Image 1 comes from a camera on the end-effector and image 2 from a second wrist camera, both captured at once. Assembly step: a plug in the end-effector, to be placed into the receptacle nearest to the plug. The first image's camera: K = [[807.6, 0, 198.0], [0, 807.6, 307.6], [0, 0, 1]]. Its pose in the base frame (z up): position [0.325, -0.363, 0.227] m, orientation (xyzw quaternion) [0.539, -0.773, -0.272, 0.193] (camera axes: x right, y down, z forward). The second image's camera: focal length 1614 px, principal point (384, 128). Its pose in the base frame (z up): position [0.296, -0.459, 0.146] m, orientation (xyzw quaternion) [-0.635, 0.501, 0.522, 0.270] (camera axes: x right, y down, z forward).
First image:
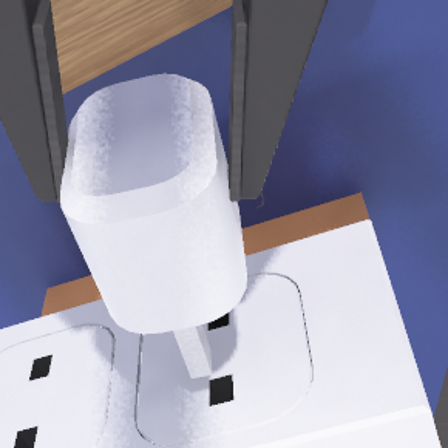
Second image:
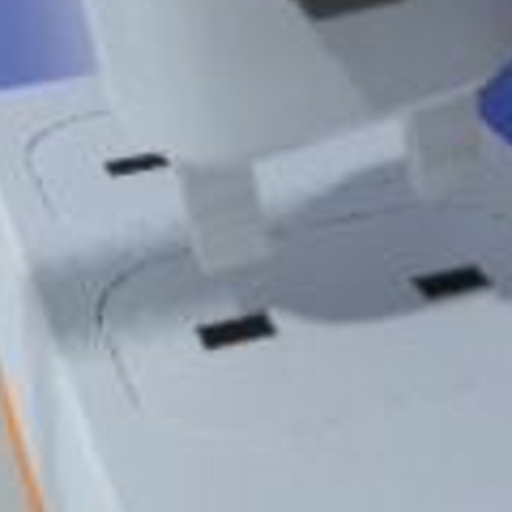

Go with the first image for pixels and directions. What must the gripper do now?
Tilt the plug's tail end 5° left and 9° away from the camera, pivoting on its tip. Move the plug 1.3 mm right and 1.0 mm toward the camera. Then push it straight in.
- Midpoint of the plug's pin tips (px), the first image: (199, 322)
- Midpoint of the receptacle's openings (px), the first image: (219, 351)
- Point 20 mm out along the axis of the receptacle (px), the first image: (184, 277)
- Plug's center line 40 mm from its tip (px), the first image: (143, 161)
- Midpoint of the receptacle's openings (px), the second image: (346, 306)
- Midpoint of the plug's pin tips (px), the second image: (342, 223)
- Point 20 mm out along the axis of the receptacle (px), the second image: (334, 114)
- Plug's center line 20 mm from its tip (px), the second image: (312, 40)
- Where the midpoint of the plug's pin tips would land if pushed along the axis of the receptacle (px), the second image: (347, 297)
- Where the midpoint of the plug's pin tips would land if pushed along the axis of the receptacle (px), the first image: (212, 351)
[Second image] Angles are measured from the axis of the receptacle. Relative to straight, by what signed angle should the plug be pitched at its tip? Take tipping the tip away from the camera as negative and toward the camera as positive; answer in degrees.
+9°
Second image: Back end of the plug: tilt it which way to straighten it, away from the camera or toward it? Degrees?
Away from the camera, 9°
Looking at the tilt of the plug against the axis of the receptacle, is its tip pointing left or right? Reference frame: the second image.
Right
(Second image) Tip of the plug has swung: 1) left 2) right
2
